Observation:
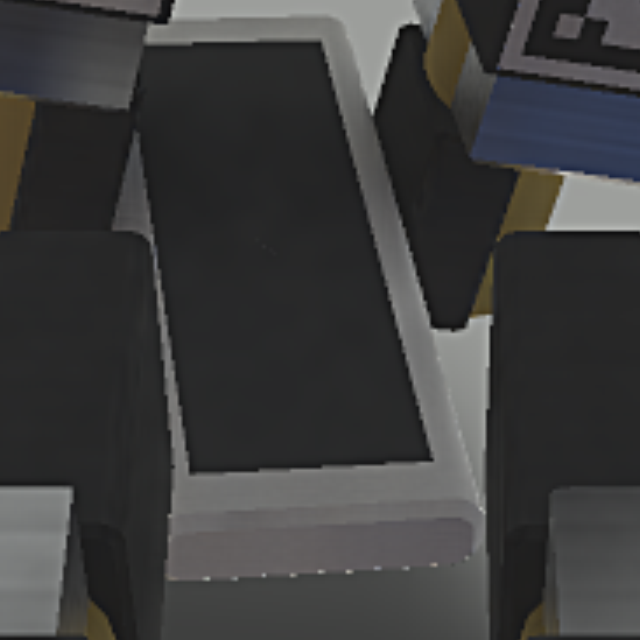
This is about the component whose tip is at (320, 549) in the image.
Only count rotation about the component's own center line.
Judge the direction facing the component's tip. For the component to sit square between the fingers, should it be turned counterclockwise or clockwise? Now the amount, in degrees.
clockwise, 12 degrees
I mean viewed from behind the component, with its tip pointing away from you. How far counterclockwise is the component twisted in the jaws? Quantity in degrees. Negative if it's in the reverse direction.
-12
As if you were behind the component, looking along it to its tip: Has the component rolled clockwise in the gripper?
yes
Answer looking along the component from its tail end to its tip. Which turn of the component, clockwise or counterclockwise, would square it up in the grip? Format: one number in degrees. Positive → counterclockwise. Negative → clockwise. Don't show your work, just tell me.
+12
